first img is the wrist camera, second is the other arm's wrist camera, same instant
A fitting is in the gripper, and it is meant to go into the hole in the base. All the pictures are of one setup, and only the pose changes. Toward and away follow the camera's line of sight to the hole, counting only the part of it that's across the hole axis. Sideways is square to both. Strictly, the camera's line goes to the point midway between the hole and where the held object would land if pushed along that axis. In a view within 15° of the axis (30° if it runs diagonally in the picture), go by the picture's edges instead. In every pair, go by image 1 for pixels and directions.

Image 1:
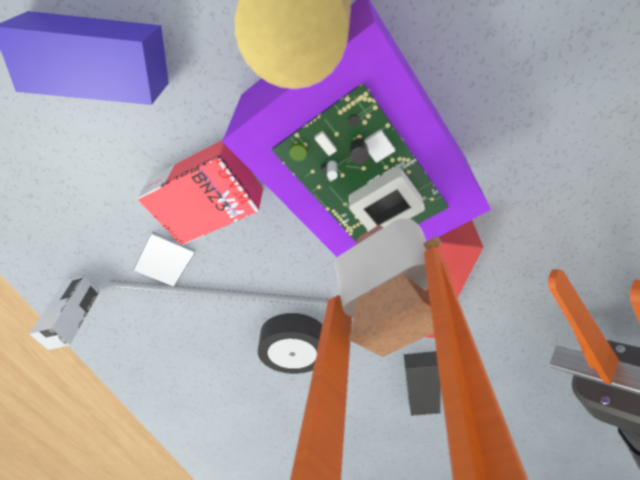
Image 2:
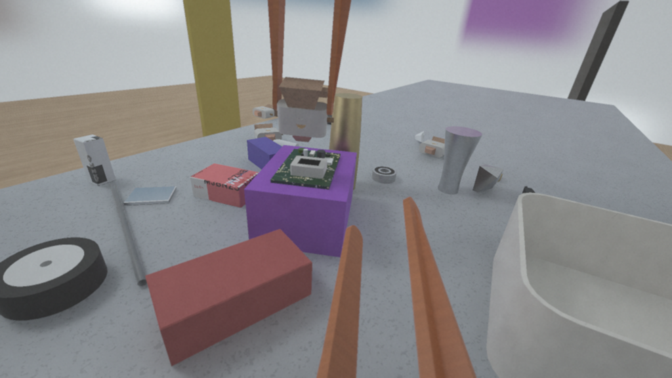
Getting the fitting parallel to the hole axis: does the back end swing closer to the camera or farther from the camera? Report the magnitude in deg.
Closer, 9.3 deg
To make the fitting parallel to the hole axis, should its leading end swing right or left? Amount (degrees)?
Right, 6.2 deg
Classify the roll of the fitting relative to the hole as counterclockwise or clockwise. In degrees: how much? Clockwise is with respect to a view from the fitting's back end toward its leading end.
Counterclockwise, 3.5 deg
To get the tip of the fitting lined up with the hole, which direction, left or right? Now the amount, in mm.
Right, 7.1 mm
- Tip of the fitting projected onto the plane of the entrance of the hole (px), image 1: (370, 210)
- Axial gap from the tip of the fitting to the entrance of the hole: 16.2 mm

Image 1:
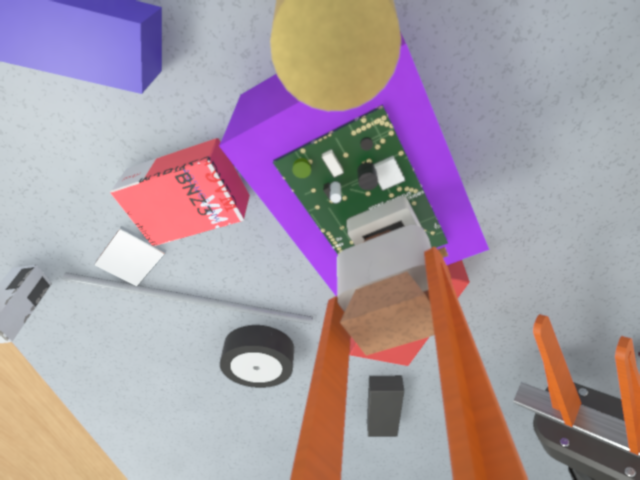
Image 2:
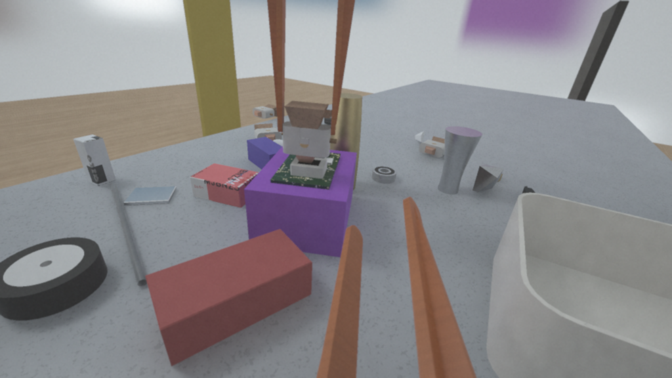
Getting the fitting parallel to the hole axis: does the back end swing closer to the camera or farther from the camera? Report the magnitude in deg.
0.0 deg
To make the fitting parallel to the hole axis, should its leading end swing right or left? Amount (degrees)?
0.0 deg
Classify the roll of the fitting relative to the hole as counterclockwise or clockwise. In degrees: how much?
Clockwise, 0.9 deg
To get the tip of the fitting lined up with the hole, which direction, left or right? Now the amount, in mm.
Right, 2.7 mm
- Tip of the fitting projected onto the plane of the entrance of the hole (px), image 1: (380, 239)
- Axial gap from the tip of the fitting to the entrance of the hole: 0.2 mm

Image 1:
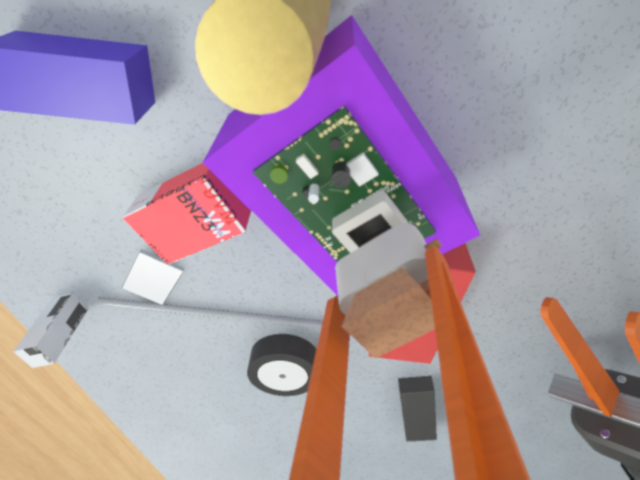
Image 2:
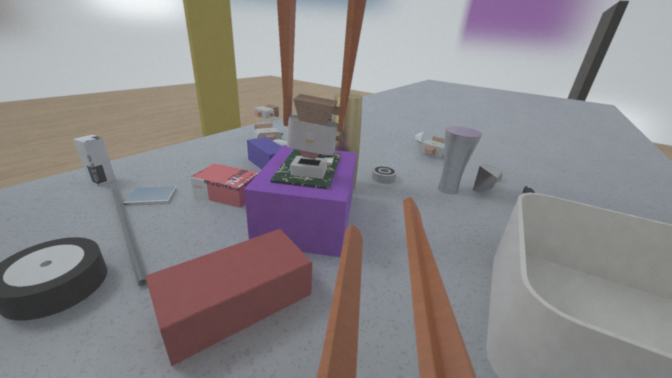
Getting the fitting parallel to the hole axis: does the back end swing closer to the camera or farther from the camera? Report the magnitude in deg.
Farther, 2.4 deg
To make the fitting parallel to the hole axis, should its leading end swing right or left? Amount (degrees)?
Right, 4.5 deg
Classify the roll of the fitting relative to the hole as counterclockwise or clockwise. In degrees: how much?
Clockwise, 0.3 deg
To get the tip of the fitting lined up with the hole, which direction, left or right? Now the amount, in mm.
Left, 1.7 mm
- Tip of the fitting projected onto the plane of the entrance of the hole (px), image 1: (375, 236)
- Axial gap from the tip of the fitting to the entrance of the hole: 5.2 mm

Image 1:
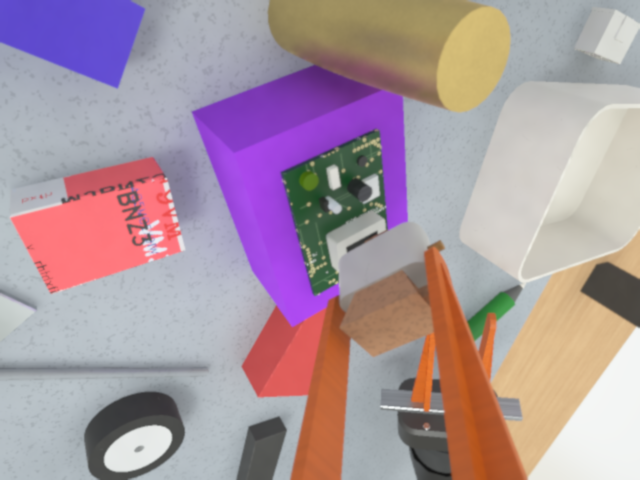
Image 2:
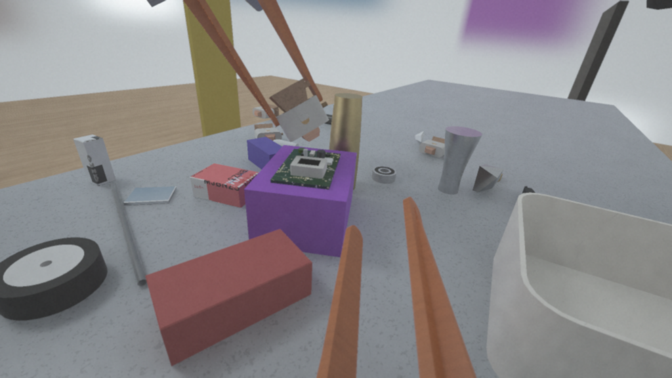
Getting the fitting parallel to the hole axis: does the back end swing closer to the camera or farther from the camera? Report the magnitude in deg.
Farther, 18.4 deg
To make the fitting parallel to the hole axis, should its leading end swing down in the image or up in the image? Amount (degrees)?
Down, 26.2 deg
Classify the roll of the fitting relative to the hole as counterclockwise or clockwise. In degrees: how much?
Counterclockwise, 27.5 deg
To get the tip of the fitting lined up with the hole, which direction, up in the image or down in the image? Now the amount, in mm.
Down, 7.3 mm
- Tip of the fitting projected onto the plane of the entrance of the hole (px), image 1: (359, 222)
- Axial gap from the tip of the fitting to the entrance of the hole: 14.2 mm

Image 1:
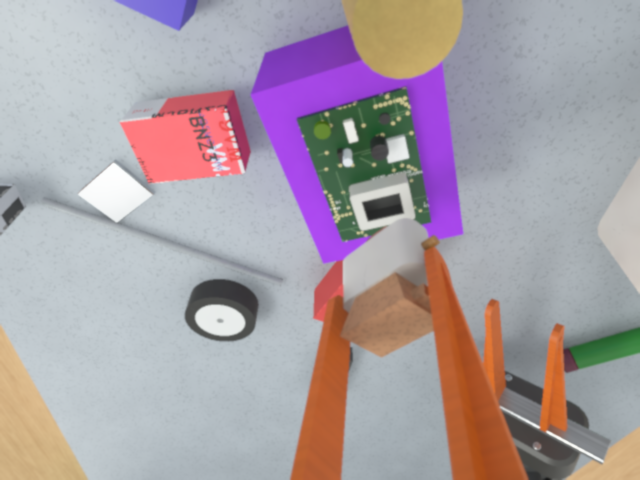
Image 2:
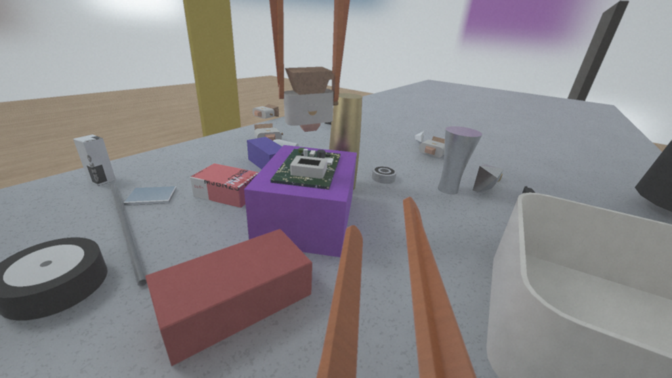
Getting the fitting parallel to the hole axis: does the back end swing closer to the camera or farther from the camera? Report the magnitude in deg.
Closer, 3.1 deg
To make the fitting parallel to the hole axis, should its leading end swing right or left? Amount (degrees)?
Left, 1.3 deg
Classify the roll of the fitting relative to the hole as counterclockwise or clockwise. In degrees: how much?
Counterclockwise, 31.8 deg
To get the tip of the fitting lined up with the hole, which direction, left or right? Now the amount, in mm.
Right, 2.1 mm
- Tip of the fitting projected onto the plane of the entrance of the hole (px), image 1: (377, 199)
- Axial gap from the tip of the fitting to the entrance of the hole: 23.8 mm

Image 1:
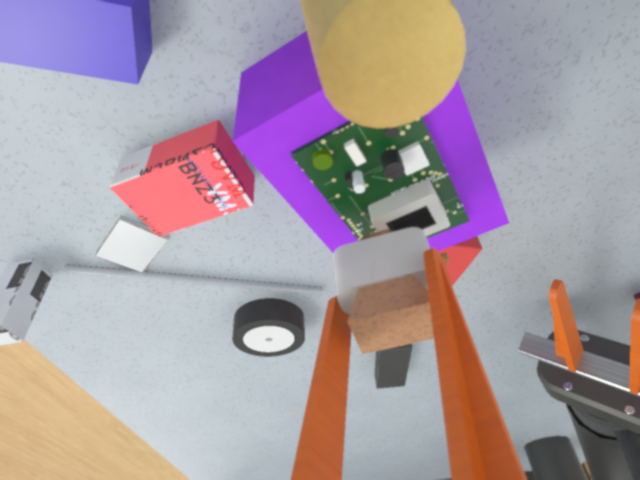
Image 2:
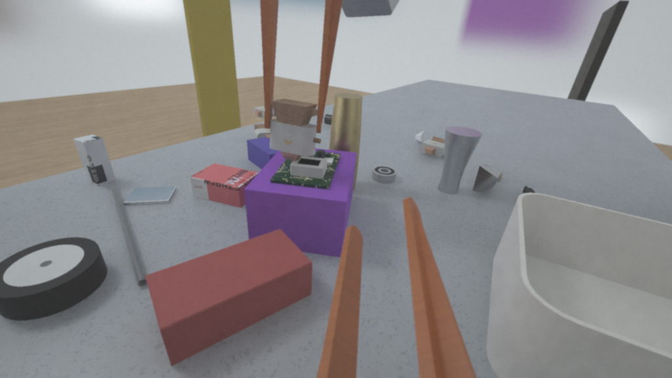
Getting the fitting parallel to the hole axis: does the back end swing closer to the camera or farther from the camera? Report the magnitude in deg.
Farther, 4.7 deg
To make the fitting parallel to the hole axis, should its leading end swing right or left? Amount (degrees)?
Right, 0.7 deg
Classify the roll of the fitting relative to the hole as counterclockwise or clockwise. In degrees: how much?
Clockwise, 13.1 deg
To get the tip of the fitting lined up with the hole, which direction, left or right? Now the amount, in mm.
Right, 14.0 mm
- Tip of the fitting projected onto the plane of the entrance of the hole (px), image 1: (376, 236)
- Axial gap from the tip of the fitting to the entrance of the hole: 0.5 mm
